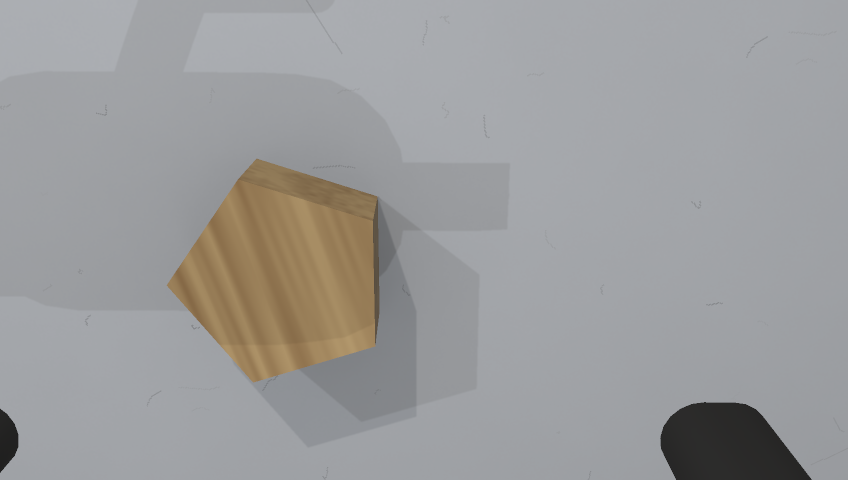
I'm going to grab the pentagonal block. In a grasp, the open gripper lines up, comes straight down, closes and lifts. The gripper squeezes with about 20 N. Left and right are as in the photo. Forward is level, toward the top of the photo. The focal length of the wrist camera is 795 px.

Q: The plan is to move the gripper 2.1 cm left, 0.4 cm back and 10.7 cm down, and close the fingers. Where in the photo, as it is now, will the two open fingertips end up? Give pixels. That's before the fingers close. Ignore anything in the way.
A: (144, 217) and (457, 219)

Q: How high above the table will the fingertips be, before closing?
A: 0.9 cm

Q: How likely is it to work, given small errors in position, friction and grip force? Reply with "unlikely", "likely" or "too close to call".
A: likely

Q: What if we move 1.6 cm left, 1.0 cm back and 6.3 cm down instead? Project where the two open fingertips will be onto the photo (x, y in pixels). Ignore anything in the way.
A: (98, 308) and (489, 309)

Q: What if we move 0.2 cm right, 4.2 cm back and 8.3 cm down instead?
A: (222, 391) and (554, 393)

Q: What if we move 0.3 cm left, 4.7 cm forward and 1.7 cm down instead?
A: (4, 41) and (625, 45)

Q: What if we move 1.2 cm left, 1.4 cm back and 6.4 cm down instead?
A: (124, 322) and (510, 323)

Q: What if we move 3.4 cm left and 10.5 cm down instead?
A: (85, 203) and (405, 205)
